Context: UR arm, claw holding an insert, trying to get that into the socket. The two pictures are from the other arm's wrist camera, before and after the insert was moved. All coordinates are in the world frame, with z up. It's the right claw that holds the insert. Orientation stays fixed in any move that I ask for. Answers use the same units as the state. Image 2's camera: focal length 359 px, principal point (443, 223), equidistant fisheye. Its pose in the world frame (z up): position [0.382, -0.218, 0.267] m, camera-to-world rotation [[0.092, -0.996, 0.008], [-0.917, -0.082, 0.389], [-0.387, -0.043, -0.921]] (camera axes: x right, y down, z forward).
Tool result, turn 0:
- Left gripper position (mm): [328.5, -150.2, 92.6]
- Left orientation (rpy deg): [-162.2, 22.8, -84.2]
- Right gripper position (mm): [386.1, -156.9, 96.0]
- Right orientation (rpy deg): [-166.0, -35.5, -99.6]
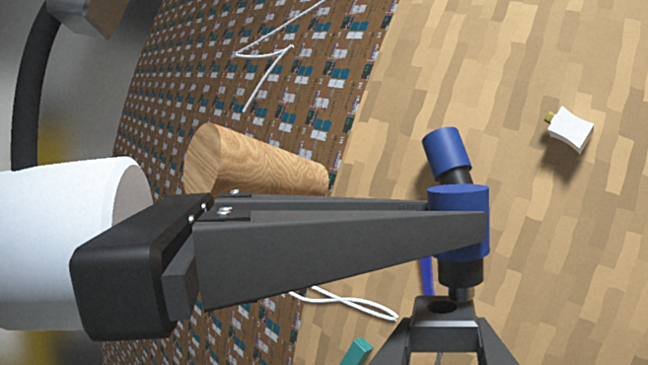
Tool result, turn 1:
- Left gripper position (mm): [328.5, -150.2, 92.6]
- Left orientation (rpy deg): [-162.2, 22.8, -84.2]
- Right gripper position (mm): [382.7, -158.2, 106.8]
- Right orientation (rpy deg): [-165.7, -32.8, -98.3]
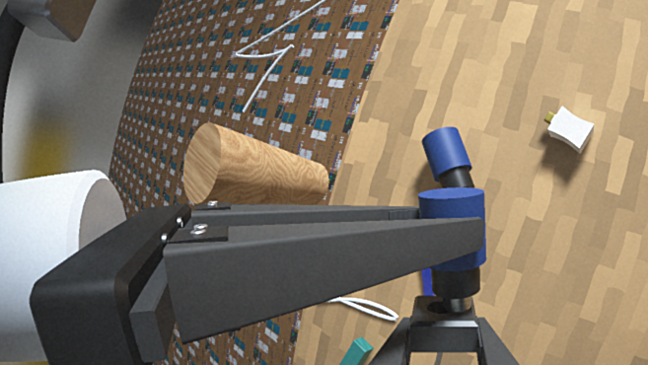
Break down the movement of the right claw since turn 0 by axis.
[-3.4, -1.3, 10.8]

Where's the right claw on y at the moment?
-158.2 mm

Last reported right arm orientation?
[-165.7, -32.8, -98.3]
